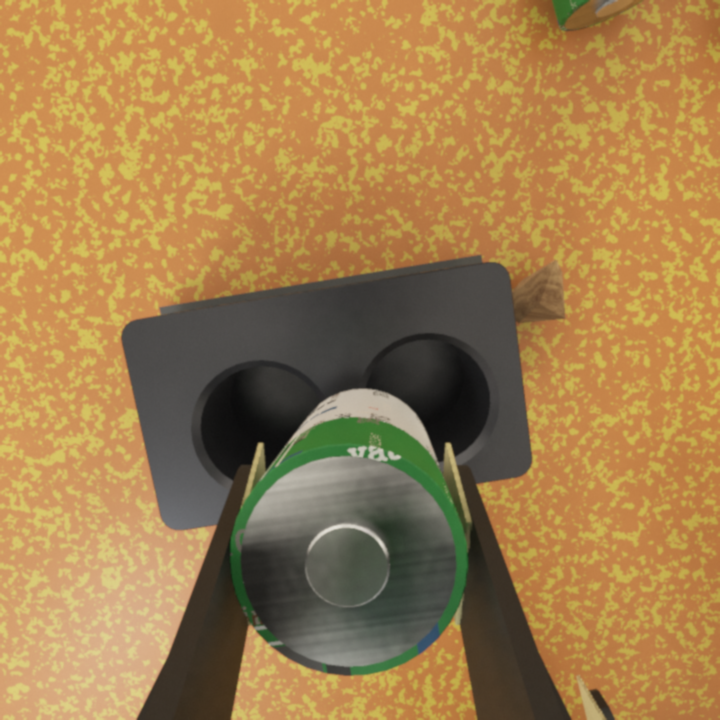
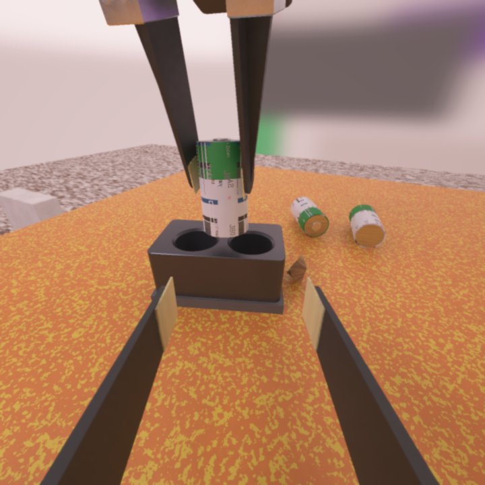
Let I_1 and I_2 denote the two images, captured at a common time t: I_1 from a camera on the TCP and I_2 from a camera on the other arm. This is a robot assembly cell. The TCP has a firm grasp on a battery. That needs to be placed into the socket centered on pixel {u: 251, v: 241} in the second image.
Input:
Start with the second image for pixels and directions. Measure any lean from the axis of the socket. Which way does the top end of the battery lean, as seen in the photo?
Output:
Left
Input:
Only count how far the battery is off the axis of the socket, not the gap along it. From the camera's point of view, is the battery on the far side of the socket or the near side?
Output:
The near side
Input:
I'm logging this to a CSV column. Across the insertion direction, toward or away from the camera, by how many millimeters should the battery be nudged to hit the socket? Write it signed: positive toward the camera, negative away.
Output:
-4.9
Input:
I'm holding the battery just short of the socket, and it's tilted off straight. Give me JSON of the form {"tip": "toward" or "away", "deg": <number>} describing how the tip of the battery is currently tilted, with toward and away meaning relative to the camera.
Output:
{"tip": "toward", "deg": 5}
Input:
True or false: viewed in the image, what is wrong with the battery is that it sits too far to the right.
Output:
False
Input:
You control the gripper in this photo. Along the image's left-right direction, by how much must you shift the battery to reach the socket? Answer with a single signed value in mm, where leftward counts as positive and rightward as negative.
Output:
-19.5 mm
